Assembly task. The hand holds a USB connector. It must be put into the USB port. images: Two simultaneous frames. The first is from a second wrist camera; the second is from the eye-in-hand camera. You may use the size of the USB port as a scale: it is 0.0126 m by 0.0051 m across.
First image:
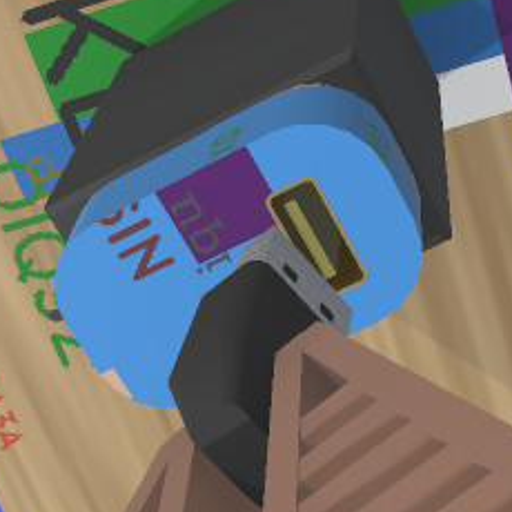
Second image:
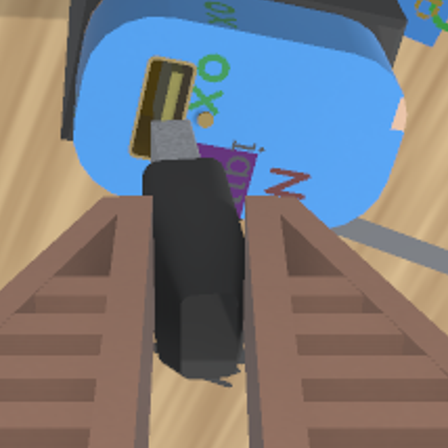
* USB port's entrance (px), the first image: (317, 239)
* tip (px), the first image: (298, 280)
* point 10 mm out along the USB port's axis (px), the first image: (313, 278)
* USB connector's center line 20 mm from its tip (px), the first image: (269, 379)
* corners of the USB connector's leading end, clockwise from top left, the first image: (241, 249), (275, 223), (354, 310), (320, 335)
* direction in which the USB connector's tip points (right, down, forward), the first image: [0.13, -0.56, 0.82]
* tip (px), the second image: (170, 167)
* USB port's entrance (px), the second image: (162, 110)
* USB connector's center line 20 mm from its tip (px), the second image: (192, 263)
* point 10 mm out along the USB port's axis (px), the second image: (165, 148)
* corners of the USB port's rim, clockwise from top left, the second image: (152, 58), (194, 66), (171, 161), (131, 153)
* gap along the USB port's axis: 12.0 mm
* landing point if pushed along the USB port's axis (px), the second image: (166, 121)
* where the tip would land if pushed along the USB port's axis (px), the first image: (304, 233)
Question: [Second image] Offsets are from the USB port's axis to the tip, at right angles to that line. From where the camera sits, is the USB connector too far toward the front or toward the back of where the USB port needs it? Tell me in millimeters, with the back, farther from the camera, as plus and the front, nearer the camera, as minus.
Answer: +1.5 mm
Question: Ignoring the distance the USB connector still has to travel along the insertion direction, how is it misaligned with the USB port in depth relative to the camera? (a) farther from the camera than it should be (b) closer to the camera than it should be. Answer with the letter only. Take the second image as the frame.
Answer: a
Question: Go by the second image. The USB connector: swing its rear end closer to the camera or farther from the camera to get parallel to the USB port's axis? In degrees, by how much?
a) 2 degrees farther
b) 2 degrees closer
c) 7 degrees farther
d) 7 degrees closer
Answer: b
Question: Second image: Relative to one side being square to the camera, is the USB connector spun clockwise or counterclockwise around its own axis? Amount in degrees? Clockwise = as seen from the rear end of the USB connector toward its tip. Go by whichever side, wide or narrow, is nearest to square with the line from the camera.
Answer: 11 degrees clockwise
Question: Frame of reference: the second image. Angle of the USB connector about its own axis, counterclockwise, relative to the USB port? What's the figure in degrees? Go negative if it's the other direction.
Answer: 13
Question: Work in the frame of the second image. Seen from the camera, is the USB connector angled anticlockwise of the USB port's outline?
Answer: Yes
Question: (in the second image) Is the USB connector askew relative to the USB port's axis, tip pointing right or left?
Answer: left
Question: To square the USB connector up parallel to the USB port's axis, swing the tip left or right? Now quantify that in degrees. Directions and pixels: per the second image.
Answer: 4 degrees right
